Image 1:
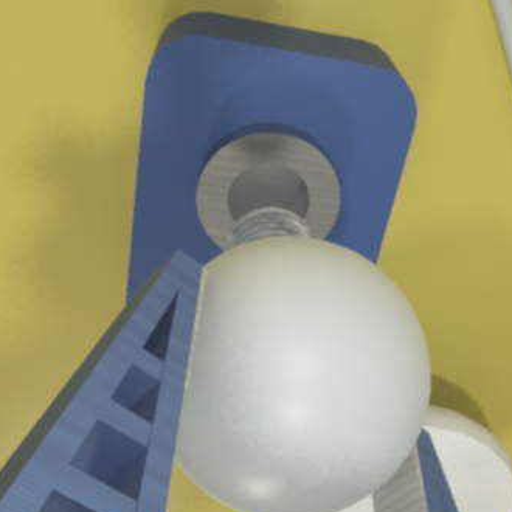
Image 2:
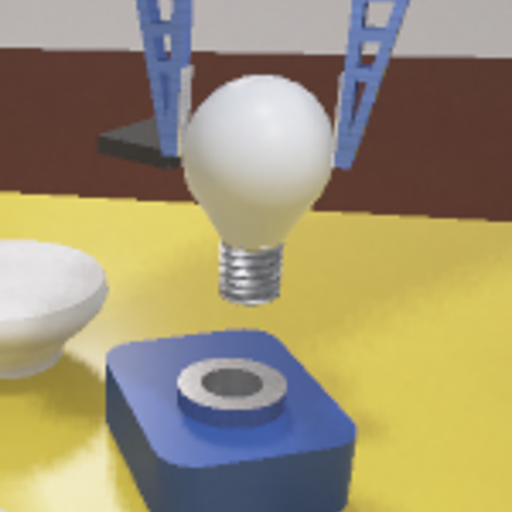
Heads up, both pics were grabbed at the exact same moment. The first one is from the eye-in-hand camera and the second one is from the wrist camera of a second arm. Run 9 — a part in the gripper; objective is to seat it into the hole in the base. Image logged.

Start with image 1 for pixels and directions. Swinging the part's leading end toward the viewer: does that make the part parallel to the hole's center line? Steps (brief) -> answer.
If it were straight, the part would be seen about 29° from end-on
It's seen about 27° from end-on
Its rear end leans 29 - 27 = 2° toward the viewer, so its leading end points away from the viewer
=> yes
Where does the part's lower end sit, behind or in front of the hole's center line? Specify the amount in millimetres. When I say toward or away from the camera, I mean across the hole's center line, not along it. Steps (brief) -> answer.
Image 1: leading end at [269, 247], hole at [268, 201]
Image 2: leading end at [249, 293], hole at [232, 382]
Let g be the gap along the axis, d the offset away from image 1's camera, and s the offset to the right in image 1
s ≈ -0.5 mm
In image 1 it looks 8.3 mm out along the axis: 0.43 g + 0.91 d = 8.3
In image 2 it looks 24.4 mm out along the axis: 0.88 g + 0.39 d - 0.28 s = 24.4
Solving: g = 29.8 mm, d = -4.9 mm
=> 4.9 mm in front
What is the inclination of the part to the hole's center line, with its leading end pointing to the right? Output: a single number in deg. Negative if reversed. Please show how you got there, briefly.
Leading end at [269, 247]
50 mm back along its center line: [298, 429]
If it were straight, that would be at [285, 442]
The difference has a component of 13.8 px to the right
At about 8.17 px/mm, that's 13.8 / 8.17 = 1.7 mm
Its rear end leans asin(1.7 / 50) = 2° that way, so its leading end points to the left
=> -2
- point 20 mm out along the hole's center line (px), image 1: [272, 245]
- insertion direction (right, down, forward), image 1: [-0.07, -0.52, 0.85]
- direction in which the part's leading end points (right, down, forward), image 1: [-0.10, -0.49, 0.87]
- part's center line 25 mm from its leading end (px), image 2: [254, 206]
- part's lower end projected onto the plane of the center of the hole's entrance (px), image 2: [243, 389]
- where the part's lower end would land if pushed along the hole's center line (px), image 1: [264, 181]
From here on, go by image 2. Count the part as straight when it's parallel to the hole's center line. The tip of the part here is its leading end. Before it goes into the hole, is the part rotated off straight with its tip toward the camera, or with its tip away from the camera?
It's rotated with its tip away from the camera.
